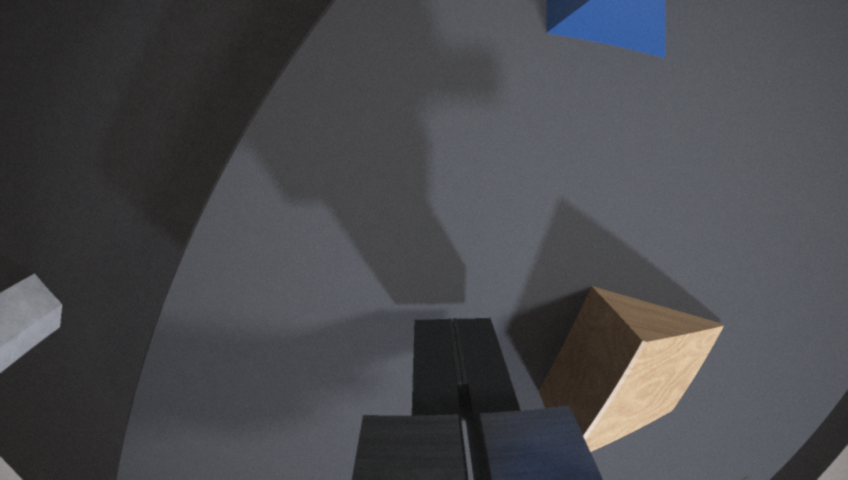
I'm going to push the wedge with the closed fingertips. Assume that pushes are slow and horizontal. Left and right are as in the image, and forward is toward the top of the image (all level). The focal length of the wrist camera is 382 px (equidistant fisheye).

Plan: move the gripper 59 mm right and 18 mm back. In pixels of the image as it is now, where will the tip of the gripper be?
[594, 365]

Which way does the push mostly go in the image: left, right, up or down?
right

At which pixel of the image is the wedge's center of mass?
[633, 371]

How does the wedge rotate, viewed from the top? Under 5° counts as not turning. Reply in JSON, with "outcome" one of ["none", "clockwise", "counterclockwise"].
{"outcome": "none"}

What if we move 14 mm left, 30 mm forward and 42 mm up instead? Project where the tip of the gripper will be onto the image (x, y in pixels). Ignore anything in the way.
[407, 319]

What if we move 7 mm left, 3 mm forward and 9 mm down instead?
[431, 316]
